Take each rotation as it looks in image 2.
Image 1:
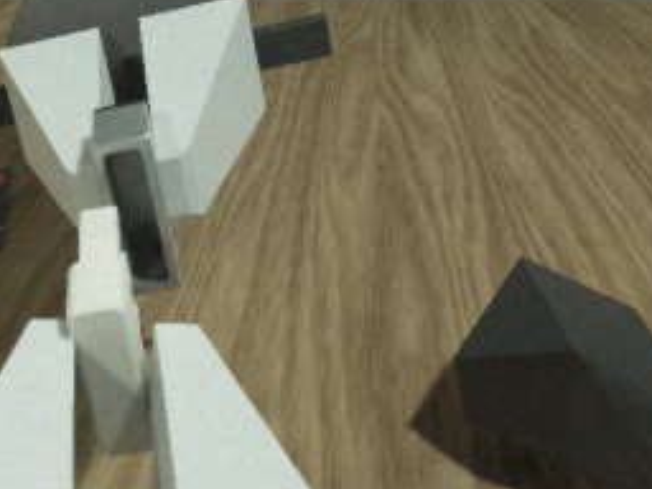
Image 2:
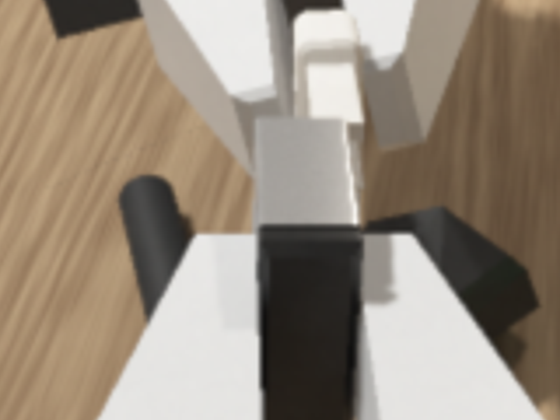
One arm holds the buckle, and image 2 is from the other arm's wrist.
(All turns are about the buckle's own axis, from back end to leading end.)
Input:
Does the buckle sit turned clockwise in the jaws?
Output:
Yes
